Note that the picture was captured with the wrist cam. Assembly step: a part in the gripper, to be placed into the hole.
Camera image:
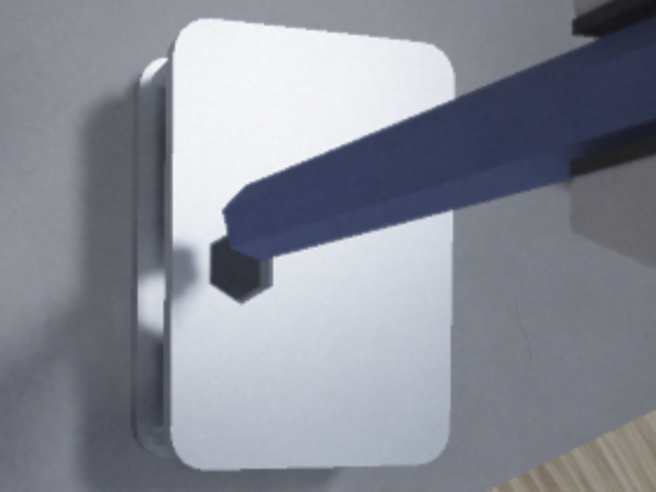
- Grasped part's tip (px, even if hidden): x=251, y=223
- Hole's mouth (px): x=241, y=265
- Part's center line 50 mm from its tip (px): x=461, y=152
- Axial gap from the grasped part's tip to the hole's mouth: 19.6 mm
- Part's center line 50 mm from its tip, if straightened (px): x=411, y=166
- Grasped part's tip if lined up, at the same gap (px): x=284, y=253
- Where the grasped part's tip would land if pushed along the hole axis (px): x=211, y=238
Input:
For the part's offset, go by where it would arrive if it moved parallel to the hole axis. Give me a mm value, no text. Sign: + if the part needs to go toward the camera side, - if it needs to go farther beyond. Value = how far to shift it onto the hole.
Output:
-4.9
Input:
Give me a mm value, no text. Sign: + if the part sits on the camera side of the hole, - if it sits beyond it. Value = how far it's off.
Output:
4.9
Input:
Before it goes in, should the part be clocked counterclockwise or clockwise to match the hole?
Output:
clockwise
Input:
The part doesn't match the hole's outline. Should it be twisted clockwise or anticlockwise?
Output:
clockwise
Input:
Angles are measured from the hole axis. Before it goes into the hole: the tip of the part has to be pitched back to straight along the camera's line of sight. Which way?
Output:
Away from the lens
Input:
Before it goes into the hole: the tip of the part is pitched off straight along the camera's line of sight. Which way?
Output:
Toward the lens
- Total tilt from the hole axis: 10°
